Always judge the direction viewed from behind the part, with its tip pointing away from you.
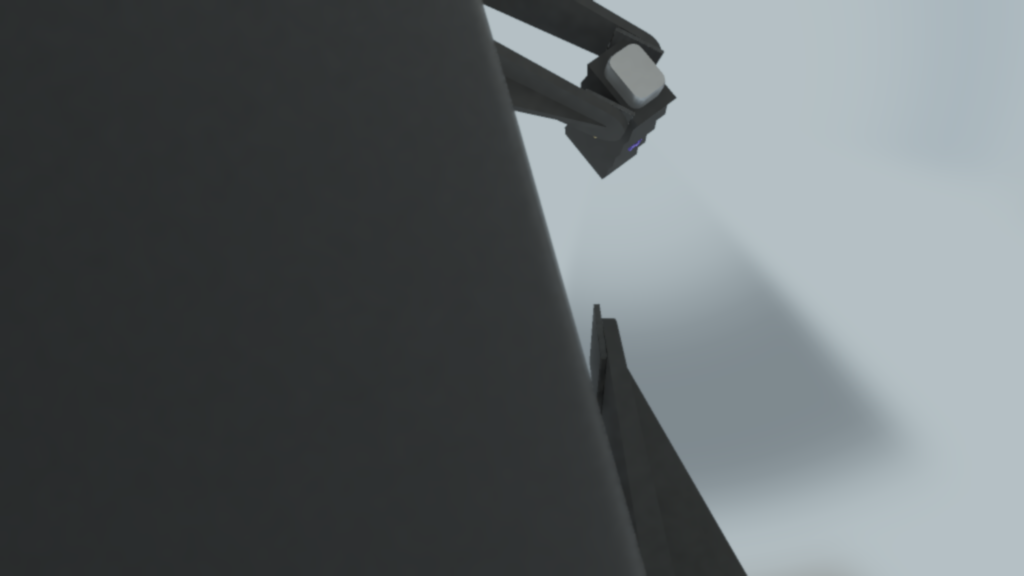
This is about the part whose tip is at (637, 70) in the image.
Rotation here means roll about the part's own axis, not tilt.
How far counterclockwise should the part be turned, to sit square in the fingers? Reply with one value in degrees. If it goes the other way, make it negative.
-27
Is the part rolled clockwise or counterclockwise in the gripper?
counterclockwise
